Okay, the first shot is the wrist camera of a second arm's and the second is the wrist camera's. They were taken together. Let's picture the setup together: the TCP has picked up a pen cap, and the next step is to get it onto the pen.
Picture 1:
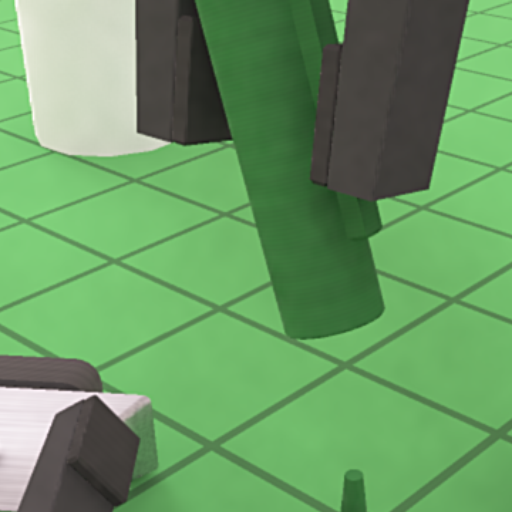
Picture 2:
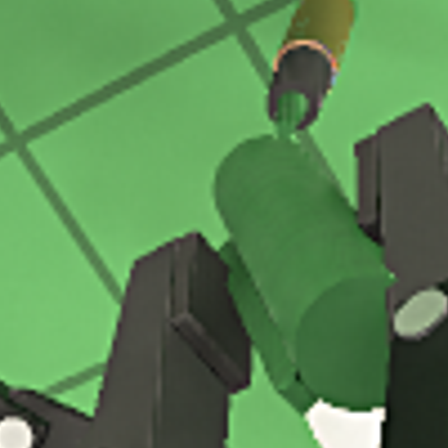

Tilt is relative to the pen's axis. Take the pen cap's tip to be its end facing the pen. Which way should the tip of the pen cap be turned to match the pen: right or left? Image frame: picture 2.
Right
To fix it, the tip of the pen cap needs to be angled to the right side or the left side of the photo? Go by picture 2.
It needs to be angled to the right side.
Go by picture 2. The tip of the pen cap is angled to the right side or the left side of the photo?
It is angled to the left side.
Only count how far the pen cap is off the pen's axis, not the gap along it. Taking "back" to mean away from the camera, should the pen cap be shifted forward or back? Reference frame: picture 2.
back
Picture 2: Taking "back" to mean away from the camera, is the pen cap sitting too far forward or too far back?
too far forward
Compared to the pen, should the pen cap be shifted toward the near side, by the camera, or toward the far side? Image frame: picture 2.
Toward the far side, 2.2 mm.
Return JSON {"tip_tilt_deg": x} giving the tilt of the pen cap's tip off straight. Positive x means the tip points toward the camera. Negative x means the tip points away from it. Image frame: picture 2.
{"tip_tilt_deg": -14}
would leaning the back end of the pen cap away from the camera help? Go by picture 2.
yes
